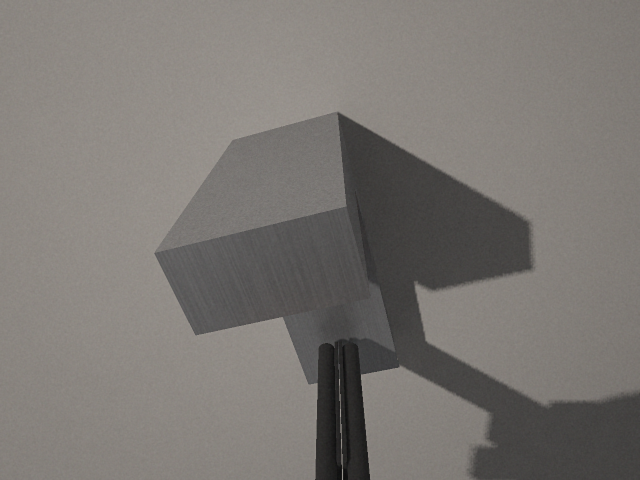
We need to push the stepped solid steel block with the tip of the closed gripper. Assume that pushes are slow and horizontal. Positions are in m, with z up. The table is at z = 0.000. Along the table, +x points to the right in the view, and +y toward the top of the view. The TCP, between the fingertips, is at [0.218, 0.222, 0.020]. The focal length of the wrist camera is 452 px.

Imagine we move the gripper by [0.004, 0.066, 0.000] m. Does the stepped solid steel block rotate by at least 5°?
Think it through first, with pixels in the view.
The push goes from [338, 354] to [361, 129].
In the view, it goes mostly up.
The center of mass is at [308, 245].
The push's line passes right of the center of mass.
Pushing up, right of the center of mass, turns it counterclockwise.
Answer: Yes

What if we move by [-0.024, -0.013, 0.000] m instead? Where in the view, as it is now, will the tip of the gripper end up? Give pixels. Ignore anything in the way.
[259, 386]

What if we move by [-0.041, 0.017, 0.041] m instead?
[134, 430]

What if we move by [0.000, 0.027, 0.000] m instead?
[340, 275]
